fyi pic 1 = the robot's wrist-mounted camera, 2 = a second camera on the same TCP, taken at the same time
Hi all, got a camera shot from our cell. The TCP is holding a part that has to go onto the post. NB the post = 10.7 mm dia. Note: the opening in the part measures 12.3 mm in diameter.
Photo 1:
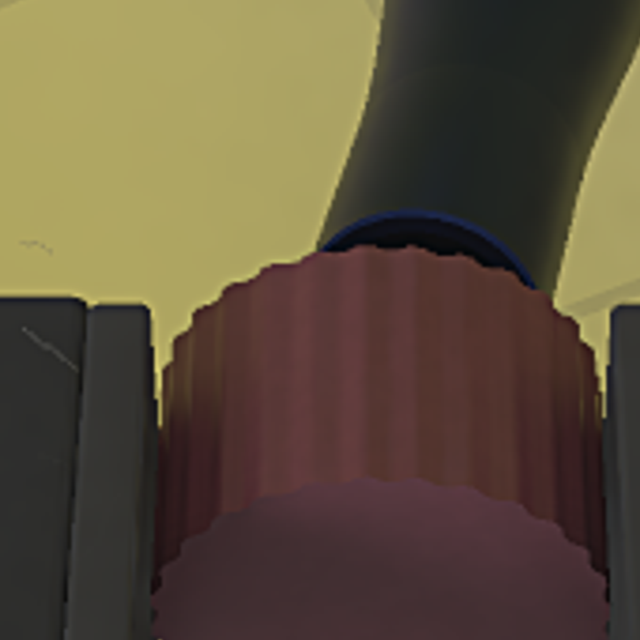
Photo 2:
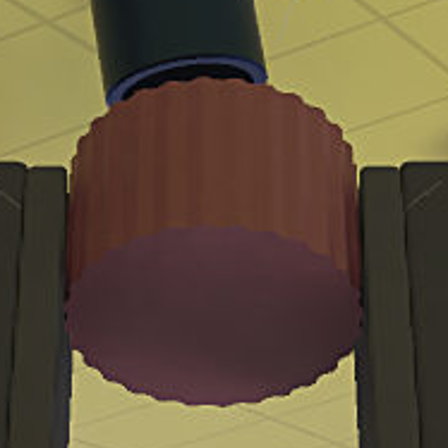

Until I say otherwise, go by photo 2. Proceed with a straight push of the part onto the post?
No. Tilt the part's back end 7° to the right and 20° away from the viewer, pivoting on its leading end. Shift the part 0.8 mm to the left. Then slide it straight on.
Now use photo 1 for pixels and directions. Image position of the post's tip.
[420, 321]
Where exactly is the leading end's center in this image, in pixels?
[381, 392]
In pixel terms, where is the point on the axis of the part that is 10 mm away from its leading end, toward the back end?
[381, 587]
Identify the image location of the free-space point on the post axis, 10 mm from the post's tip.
[383, 444]
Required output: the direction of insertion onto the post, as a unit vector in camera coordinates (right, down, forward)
[0.16, -0.46, 0.87]
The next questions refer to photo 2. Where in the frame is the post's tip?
[187, 92]
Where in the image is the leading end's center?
[213, 174]
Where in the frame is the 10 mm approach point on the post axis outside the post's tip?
[211, 235]
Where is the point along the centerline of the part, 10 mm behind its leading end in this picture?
[213, 298]
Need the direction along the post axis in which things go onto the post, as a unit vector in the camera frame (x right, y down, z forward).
[-0.16, -0.90, 0.40]
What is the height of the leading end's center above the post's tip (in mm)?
5.9 mm
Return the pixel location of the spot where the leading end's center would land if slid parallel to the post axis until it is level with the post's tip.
[199, 90]
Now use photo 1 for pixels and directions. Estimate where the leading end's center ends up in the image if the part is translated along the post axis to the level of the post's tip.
[402, 320]
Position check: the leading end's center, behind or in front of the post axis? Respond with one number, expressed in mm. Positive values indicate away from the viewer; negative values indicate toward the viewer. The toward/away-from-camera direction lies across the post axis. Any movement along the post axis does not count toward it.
0.2
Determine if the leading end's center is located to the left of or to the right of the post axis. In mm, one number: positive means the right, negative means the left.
-0.7
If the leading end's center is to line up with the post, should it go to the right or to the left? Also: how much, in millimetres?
Right, 0.7 mm
